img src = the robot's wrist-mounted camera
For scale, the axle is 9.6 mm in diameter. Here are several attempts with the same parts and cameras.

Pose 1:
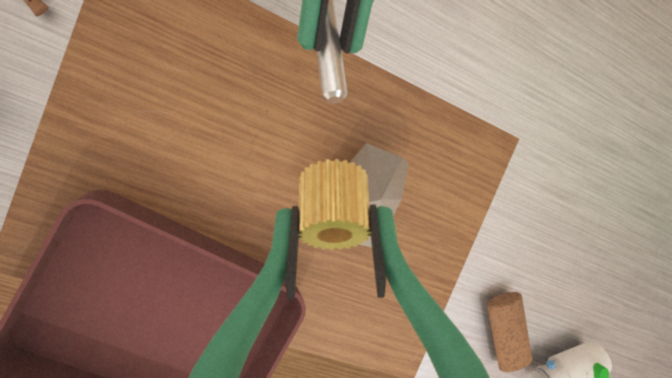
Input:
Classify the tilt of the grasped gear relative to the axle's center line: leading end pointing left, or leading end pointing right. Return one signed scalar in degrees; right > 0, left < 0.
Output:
+5

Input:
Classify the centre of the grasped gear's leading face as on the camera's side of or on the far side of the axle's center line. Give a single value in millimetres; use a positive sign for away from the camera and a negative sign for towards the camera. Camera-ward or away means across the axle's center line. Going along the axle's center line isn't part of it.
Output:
+1

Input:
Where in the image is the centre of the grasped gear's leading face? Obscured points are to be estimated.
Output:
(333, 178)

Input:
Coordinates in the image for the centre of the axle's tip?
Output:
(335, 99)

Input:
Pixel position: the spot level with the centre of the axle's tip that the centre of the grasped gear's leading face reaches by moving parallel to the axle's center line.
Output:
(323, 102)

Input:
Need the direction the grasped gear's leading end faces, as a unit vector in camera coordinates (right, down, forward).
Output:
[-0.01, -0.87, 0.49]

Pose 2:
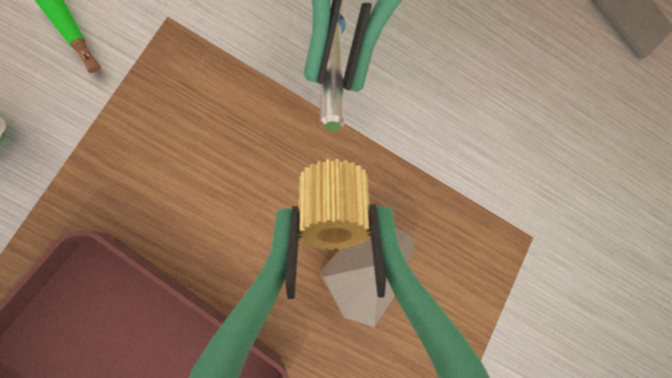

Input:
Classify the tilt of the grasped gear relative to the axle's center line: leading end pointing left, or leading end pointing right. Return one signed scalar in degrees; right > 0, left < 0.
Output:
0

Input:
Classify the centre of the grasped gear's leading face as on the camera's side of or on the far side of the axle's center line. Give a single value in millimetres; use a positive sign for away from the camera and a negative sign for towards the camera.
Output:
0

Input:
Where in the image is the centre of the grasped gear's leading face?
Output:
(333, 178)

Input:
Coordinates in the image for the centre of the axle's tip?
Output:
(332, 126)

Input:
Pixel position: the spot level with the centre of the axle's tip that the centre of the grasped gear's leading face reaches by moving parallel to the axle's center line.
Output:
(332, 126)

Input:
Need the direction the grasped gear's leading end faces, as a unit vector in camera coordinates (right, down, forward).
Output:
[-0.01, -0.87, 0.49]

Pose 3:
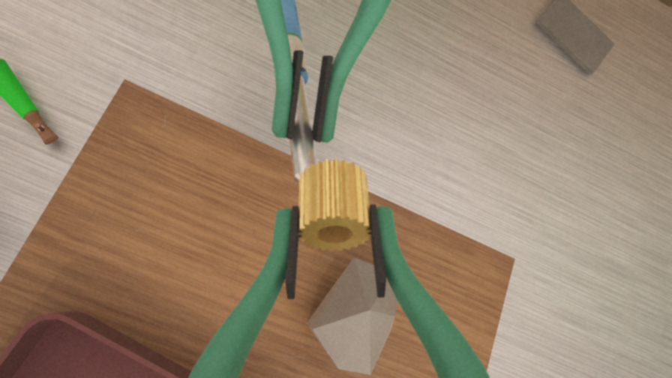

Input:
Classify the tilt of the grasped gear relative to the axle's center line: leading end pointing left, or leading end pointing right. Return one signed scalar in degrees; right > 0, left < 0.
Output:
+7

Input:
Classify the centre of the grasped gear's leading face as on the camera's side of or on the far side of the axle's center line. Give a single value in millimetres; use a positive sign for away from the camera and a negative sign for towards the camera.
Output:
-5

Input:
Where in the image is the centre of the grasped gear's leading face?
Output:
(333, 179)

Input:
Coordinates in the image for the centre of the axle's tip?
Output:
(307, 181)

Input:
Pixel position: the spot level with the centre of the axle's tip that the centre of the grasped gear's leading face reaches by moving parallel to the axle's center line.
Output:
(331, 168)

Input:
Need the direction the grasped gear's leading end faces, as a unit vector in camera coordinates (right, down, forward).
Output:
[-0.02, -0.83, 0.55]

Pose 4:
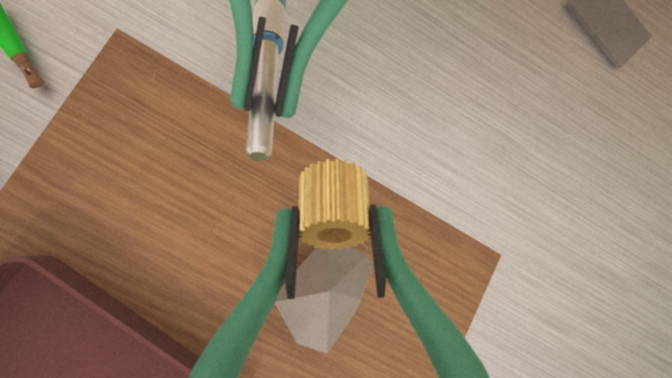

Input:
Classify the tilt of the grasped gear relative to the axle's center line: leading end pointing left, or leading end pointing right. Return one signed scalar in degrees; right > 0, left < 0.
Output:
0

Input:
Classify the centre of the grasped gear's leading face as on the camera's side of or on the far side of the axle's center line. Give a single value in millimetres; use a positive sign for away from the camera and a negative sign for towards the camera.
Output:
0

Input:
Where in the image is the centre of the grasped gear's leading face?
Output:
(333, 178)

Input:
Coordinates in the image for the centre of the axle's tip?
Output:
(258, 156)

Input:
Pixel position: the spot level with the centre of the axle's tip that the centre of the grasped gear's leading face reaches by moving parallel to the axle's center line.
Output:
(333, 159)

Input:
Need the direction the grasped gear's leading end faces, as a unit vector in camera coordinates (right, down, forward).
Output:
[-0.01, -0.87, 0.49]

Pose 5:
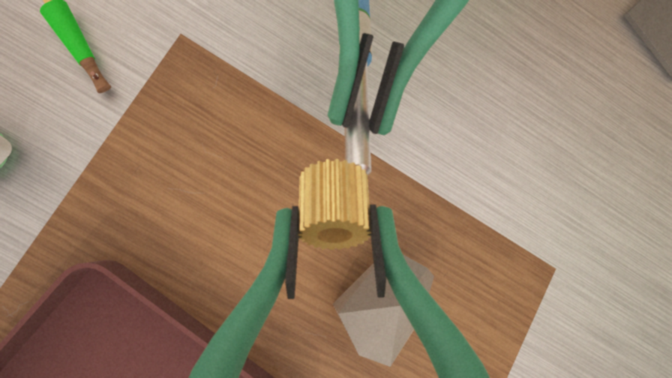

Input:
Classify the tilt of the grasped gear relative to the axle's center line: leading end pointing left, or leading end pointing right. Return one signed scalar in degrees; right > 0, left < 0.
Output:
-2

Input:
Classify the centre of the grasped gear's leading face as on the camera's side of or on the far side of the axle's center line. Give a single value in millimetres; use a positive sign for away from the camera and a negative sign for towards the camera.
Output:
0

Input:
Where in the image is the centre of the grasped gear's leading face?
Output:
(333, 178)

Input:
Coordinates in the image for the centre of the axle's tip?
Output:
(357, 175)

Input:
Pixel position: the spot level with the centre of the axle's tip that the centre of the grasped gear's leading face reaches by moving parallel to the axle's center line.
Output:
(333, 175)

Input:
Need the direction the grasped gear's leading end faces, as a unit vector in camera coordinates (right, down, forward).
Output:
[-0.01, -0.87, 0.49]

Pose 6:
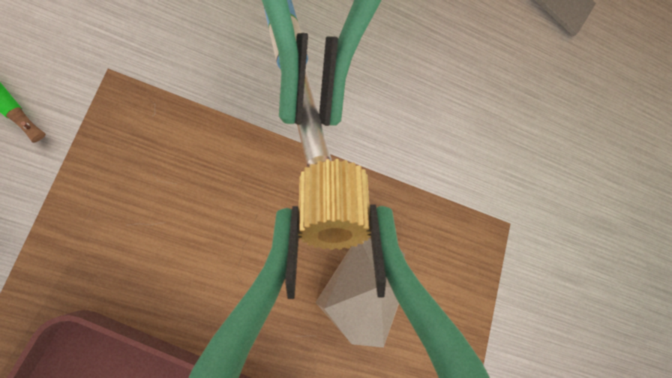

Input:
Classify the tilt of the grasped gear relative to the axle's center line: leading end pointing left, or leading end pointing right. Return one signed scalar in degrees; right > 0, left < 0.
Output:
+12

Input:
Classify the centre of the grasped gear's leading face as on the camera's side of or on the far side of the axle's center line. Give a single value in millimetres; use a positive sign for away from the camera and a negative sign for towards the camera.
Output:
-3

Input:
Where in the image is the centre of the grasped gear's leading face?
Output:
(333, 178)

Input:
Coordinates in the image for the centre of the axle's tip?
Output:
(320, 166)

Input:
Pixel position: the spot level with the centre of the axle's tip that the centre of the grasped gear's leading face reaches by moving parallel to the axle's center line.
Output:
(328, 159)

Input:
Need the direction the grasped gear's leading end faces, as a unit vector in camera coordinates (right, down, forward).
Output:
[-0.01, -0.87, 0.49]

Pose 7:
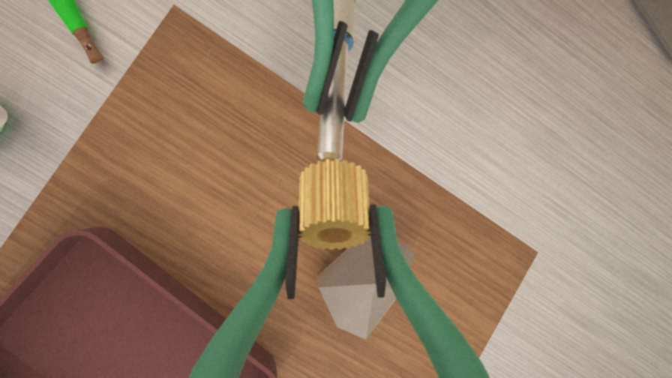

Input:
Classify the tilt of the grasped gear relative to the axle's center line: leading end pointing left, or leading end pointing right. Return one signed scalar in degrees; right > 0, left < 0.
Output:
-4

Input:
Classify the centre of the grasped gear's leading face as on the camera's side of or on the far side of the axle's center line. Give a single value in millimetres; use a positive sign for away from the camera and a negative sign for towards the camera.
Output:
-2

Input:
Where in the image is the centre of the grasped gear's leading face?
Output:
(333, 178)

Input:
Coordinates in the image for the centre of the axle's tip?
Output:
(328, 161)

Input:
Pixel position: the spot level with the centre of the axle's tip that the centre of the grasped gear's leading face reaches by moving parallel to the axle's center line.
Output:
(334, 159)

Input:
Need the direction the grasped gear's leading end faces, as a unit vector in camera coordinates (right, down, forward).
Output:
[-0.01, -0.87, 0.49]

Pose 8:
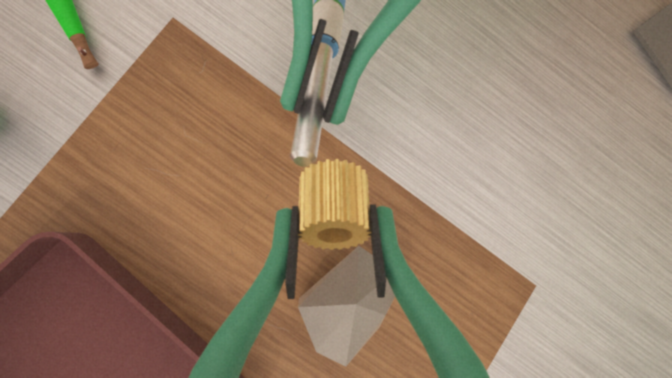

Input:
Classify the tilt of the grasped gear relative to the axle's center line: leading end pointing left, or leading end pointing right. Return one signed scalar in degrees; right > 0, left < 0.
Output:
-7

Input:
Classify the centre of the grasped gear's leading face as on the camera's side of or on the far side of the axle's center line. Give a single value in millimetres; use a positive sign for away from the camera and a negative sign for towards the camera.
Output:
+4

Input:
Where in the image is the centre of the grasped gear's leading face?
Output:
(333, 178)

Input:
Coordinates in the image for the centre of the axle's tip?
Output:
(302, 161)

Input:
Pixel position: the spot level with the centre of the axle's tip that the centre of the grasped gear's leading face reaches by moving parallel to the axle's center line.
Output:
(334, 172)

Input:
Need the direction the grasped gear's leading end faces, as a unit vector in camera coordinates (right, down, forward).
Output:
[-0.01, -0.87, 0.49]
